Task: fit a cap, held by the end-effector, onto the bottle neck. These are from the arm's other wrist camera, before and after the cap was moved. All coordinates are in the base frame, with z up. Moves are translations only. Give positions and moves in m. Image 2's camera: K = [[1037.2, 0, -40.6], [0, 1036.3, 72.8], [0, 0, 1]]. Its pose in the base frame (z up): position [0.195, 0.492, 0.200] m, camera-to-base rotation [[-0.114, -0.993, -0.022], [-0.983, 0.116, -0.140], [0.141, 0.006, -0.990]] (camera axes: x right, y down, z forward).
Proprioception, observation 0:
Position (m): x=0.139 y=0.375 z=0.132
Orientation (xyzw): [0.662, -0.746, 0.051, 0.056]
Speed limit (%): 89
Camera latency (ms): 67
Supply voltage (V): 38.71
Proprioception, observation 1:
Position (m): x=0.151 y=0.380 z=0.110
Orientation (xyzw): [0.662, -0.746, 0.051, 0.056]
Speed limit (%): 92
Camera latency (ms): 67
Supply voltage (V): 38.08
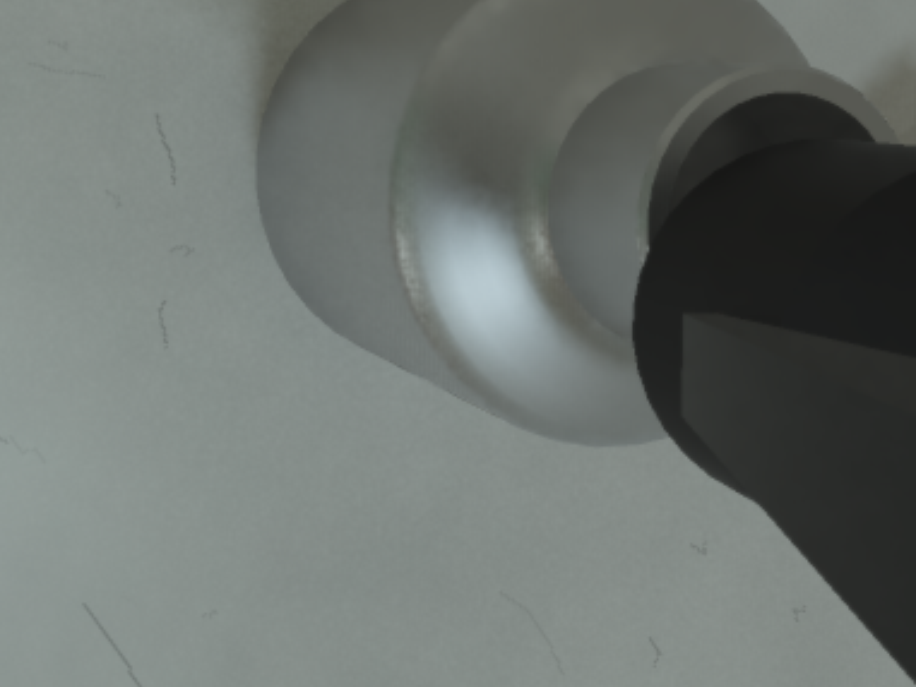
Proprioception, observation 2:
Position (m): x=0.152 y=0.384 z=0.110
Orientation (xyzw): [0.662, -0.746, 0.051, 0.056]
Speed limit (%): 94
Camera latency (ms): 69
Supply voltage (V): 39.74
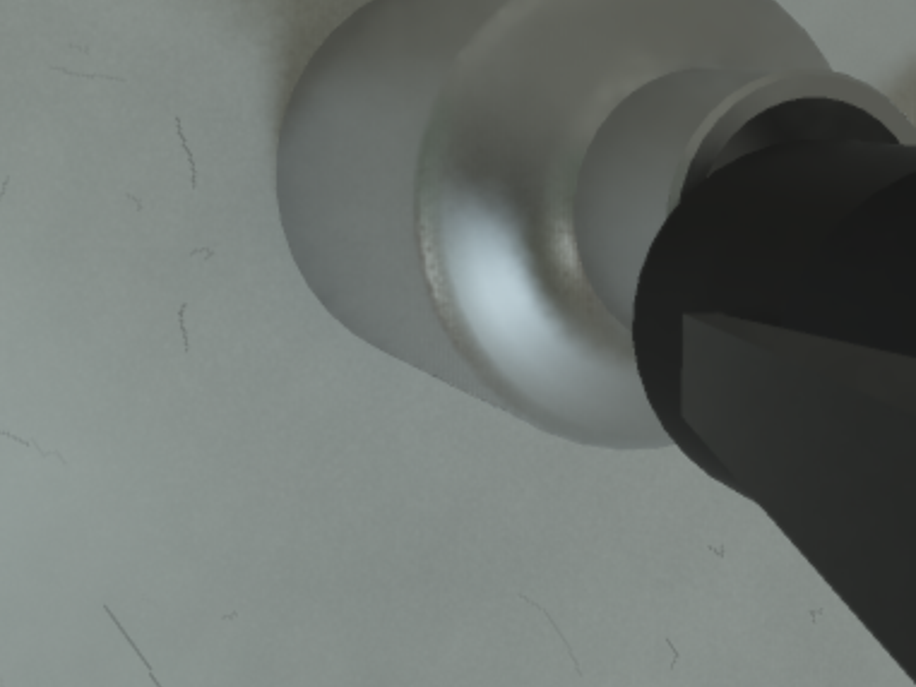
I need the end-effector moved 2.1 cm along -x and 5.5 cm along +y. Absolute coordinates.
x=0.131 y=0.439 z=0.110
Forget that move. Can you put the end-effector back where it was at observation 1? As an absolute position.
x=0.151 y=0.380 z=0.110
